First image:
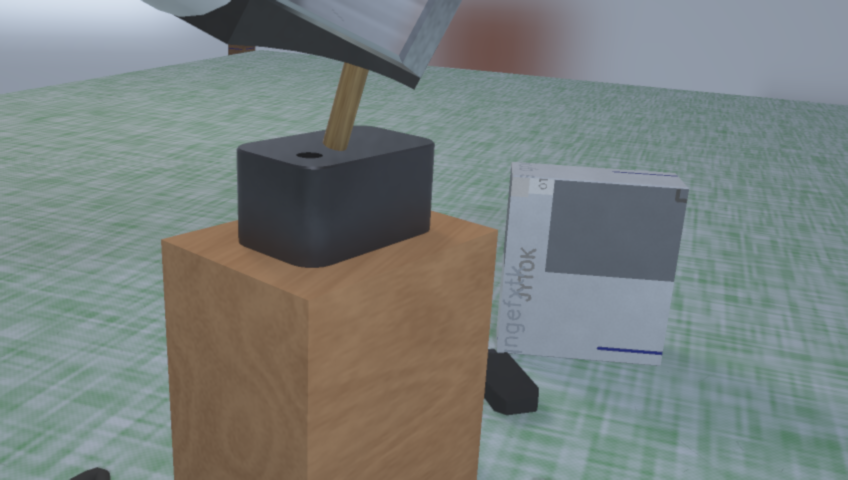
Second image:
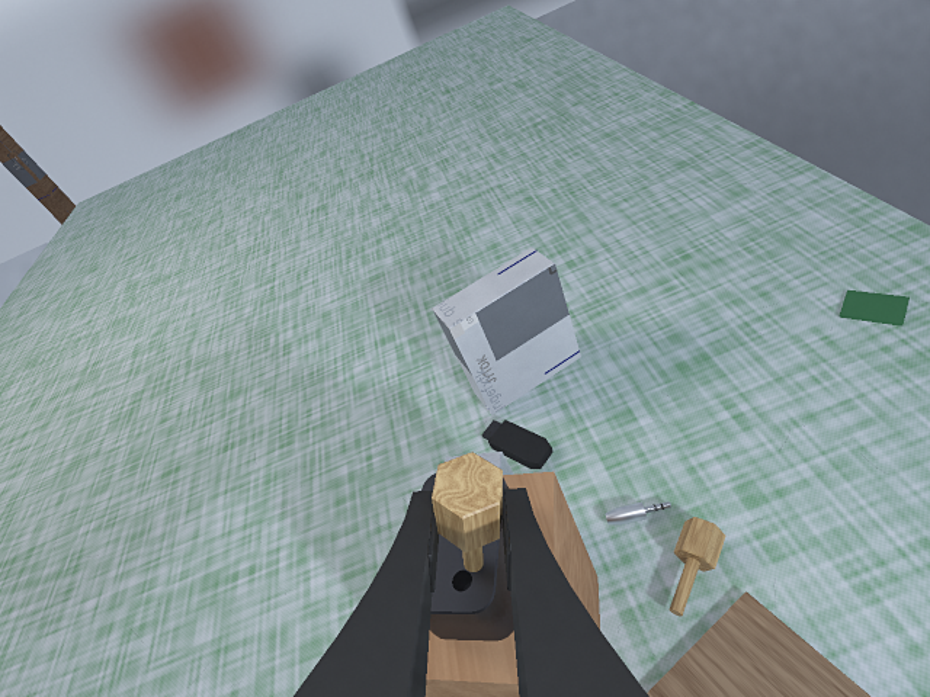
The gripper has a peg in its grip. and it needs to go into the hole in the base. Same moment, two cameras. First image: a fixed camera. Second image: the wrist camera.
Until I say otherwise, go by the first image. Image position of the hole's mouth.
(309, 155)

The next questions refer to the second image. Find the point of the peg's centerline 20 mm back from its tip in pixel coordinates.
(471, 531)

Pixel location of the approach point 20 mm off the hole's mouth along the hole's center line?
(439, 553)

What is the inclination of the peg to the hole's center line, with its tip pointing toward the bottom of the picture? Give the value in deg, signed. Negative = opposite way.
0

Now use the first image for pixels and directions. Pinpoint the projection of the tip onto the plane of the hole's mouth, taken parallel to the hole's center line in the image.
(334, 155)

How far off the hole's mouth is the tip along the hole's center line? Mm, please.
2.6 mm

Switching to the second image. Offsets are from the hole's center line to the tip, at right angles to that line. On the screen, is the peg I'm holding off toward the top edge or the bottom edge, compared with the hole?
top

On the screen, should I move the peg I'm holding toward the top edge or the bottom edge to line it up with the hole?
bottom

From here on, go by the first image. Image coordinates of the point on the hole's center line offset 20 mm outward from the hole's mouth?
(310, 72)

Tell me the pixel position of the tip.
(334, 145)

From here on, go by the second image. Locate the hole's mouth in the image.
(462, 580)

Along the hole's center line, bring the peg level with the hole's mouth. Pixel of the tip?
(476, 566)

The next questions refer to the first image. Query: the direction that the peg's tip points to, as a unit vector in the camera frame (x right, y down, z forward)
[-0.30, 0.84, 0.45]

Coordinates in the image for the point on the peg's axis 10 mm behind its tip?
(345, 107)

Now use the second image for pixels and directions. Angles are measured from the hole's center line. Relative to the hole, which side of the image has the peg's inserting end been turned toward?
Left

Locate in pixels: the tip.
(473, 562)
